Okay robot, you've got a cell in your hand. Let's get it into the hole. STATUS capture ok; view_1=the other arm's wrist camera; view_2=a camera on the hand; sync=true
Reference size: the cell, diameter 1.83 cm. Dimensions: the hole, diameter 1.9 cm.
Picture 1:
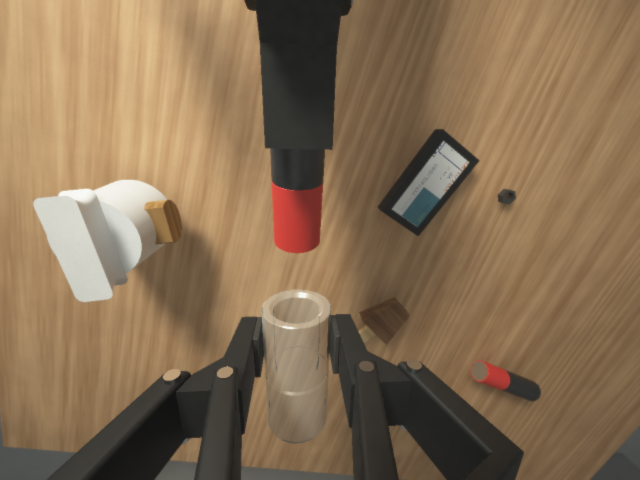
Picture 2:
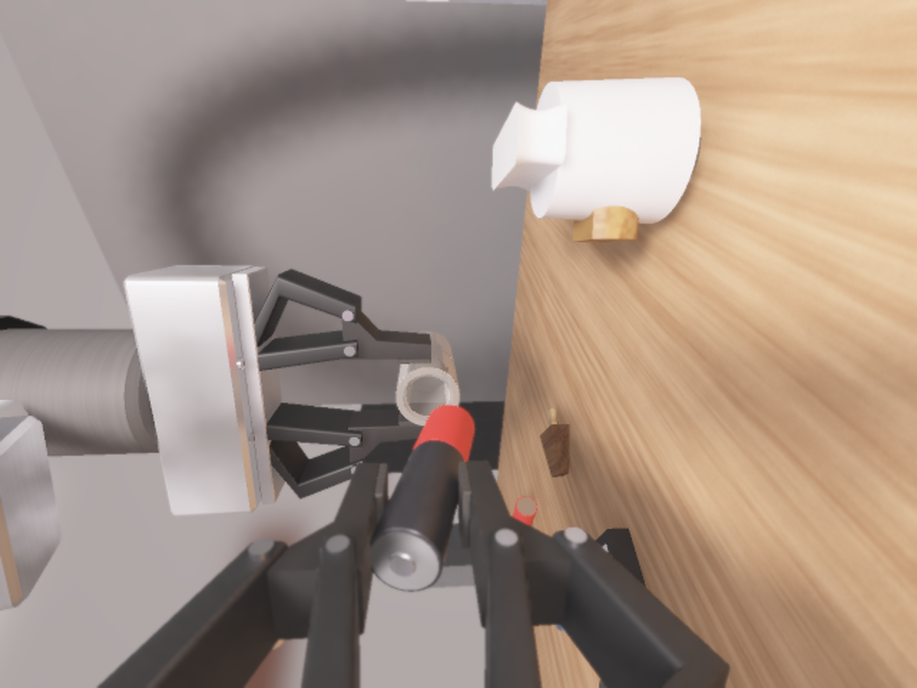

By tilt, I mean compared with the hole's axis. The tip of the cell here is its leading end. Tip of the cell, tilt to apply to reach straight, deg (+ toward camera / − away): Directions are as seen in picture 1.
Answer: 13°
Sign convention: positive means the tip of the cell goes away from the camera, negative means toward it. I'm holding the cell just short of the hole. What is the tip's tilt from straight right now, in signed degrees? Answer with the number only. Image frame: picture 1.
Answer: 13
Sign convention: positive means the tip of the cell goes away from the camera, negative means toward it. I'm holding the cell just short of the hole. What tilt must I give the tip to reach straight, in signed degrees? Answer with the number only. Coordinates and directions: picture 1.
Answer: -13
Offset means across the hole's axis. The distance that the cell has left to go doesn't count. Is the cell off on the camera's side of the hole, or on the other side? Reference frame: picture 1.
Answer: the other side
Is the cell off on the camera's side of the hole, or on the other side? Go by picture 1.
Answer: the other side
